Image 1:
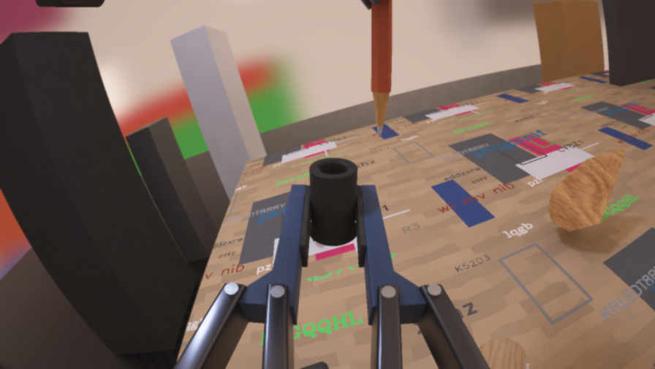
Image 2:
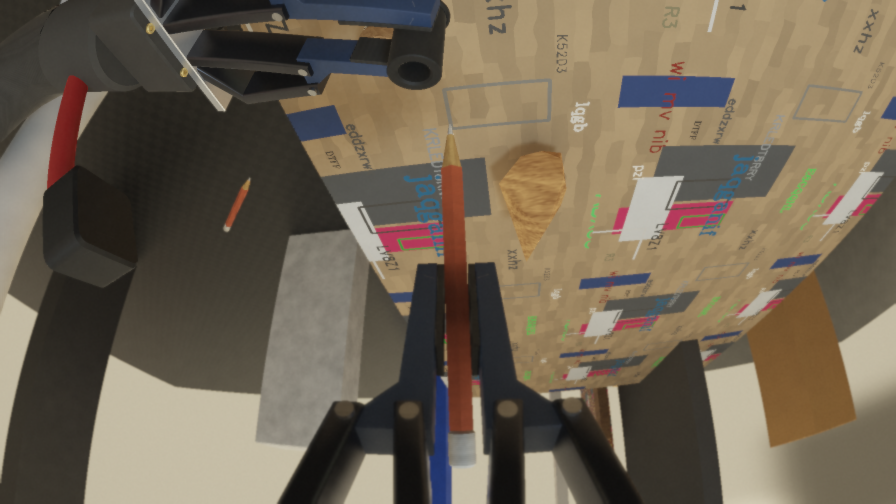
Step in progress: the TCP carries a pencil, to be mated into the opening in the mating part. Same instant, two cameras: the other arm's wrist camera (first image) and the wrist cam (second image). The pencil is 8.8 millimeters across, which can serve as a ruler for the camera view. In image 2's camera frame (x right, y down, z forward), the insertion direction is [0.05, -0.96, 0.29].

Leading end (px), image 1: [379, 137]
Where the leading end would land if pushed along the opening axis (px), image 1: [378, 155]
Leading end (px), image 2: [449, 125]
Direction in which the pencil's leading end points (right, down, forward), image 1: [0.01, 0.92, 0.40]
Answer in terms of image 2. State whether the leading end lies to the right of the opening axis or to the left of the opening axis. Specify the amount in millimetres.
Right, 14.9 mm
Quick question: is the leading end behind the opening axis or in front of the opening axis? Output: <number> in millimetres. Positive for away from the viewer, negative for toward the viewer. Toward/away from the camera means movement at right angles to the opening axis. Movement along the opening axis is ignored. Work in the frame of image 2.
19.0
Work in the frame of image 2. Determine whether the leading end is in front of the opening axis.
No
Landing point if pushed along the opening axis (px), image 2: [450, 107]
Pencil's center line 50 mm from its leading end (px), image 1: [381, 22]
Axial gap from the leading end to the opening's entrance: 8.7 mm
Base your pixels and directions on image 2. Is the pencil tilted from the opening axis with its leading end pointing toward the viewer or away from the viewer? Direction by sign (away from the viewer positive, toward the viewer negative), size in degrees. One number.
1
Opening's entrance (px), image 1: [333, 167]
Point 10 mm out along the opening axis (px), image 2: [411, 95]
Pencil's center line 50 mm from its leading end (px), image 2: [454, 247]
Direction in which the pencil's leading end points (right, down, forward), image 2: [-0.03, -0.95, 0.30]
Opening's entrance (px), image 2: [414, 73]
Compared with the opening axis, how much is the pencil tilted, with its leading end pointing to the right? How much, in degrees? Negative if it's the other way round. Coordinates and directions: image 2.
-5
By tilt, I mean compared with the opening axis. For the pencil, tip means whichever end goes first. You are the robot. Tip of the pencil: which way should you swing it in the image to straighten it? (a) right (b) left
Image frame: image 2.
a
